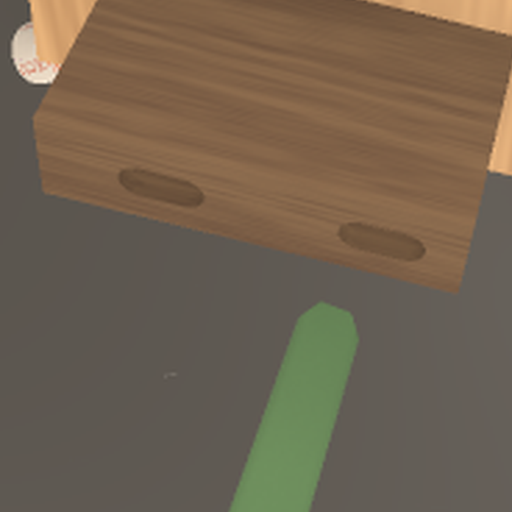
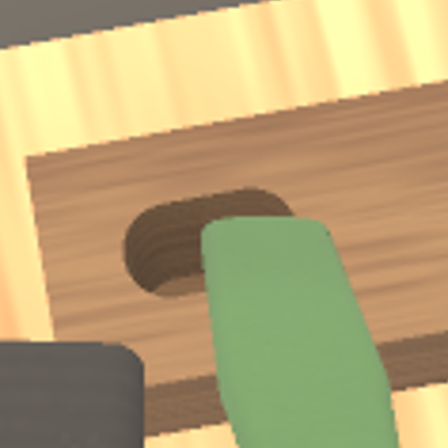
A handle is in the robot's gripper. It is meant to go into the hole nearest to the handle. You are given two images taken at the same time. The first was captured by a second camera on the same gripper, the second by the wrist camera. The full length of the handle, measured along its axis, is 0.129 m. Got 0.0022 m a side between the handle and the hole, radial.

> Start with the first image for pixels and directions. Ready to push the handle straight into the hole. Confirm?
No. Tilt the handle's rear end 20.9 deg away from the camera, pivoting on its leading end. Turn it 10.2 deg counterclockwise, as seen from its rear end. Move the handle 3.6 mm right and 1.8 mm away from the camera. Then guide it straight in.
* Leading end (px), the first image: (334, 311)
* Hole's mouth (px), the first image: (381, 241)
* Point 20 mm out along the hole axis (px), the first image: (345, 366)
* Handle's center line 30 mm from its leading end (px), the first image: (281, 476)
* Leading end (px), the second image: (262, 228)
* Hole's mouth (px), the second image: (210, 242)
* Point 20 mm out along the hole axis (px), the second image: (205, 190)
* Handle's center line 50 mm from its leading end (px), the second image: (312, 419)
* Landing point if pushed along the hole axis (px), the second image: (262, 261)
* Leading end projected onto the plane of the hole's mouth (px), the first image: (359, 228)
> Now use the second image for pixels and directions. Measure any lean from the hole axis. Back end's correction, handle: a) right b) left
b
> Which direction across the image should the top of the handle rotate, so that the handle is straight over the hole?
Left
